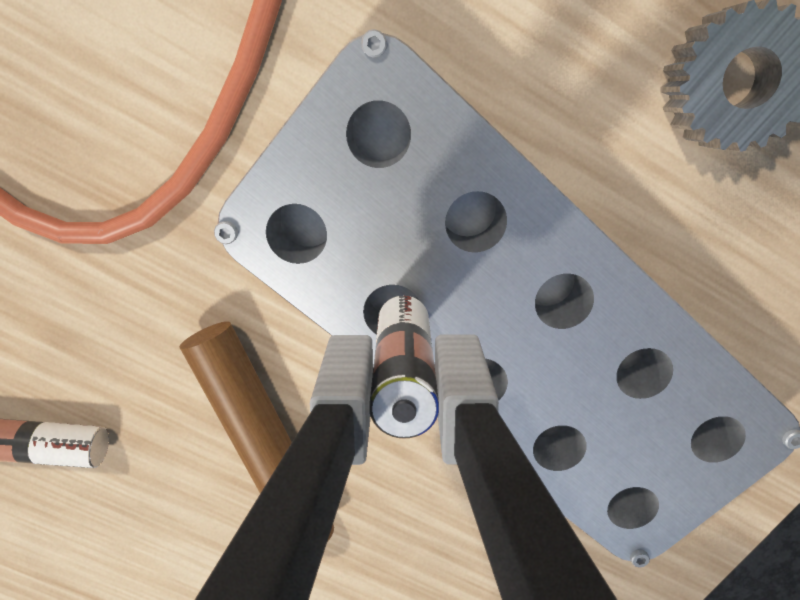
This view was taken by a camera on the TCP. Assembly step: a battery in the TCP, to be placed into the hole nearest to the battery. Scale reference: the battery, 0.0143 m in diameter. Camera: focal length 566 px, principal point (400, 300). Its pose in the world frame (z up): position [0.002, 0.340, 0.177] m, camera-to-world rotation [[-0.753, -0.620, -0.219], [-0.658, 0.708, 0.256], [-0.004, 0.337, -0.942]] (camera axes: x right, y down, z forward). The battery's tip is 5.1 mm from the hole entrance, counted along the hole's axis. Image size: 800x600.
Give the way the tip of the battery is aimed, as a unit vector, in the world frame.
[0.00, 0.00, -1.00]
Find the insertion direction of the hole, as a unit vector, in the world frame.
[0.00, 0.00, -1.00]
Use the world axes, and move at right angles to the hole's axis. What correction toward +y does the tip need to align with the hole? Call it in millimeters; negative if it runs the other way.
2
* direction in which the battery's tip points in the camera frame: [0.00, -0.34, 0.94]
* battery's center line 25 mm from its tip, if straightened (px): (403, 356)
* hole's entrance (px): (392, 312)
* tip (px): (403, 318)
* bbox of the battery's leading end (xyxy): [378, 295, 428, 341]
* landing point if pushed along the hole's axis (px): (403, 312)
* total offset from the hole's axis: 3 mm
